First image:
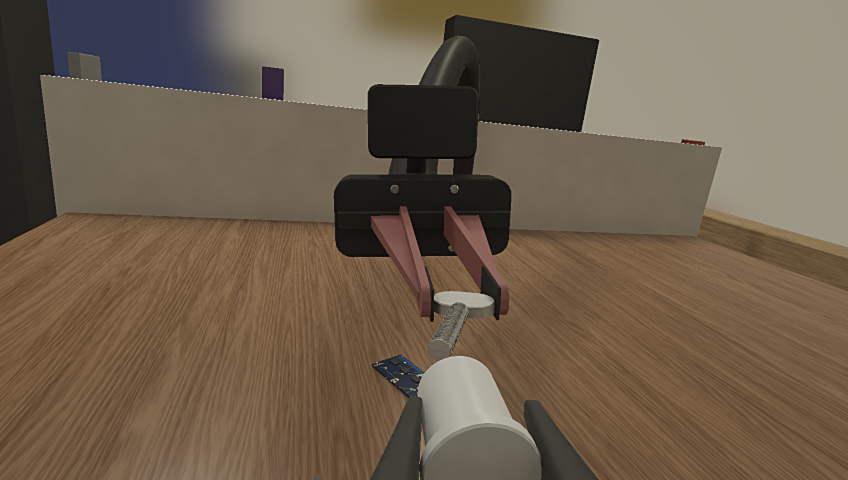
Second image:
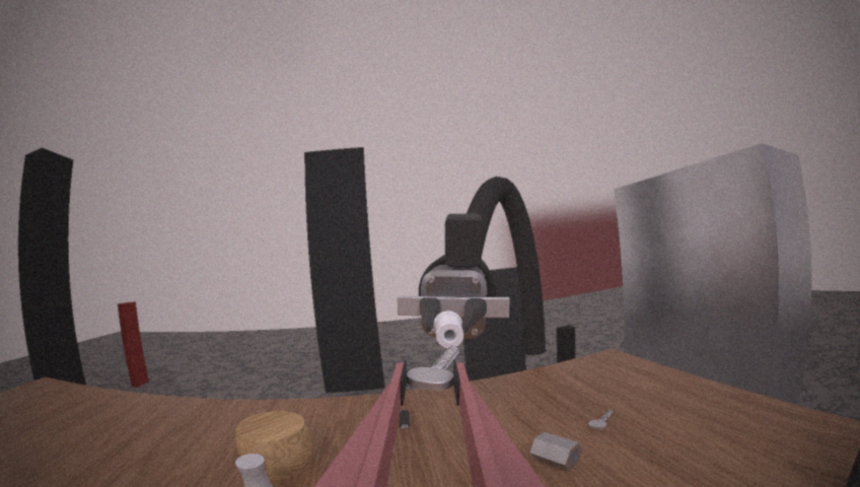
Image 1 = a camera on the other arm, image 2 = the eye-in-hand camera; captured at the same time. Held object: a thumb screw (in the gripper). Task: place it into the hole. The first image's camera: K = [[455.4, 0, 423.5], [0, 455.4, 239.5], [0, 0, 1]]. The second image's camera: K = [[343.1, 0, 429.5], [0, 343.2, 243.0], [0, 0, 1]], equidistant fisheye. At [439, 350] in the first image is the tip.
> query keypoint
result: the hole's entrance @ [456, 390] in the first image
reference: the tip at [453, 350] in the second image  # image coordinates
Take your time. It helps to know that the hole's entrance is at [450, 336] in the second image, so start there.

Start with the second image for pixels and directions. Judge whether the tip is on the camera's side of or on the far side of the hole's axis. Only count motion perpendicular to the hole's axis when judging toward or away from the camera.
Far side

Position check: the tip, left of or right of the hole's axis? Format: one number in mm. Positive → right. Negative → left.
0

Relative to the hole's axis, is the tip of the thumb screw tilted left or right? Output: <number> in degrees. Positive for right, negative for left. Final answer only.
19.8

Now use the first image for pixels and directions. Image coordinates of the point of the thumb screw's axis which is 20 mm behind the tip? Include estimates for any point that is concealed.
[454, 320]

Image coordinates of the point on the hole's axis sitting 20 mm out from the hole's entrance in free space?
[442, 345]

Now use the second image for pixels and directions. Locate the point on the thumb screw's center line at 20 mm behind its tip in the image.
[441, 365]

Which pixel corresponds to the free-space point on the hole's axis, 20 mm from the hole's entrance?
[452, 347]

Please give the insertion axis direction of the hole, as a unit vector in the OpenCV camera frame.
[0.00, -0.02, 1.00]

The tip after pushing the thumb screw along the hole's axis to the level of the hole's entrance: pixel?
[451, 338]

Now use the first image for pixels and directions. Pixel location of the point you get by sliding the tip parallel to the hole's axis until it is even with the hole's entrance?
[452, 397]

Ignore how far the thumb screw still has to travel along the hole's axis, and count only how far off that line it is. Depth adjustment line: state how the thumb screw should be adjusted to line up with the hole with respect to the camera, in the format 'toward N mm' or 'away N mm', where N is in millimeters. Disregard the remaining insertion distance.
toward 1 mm
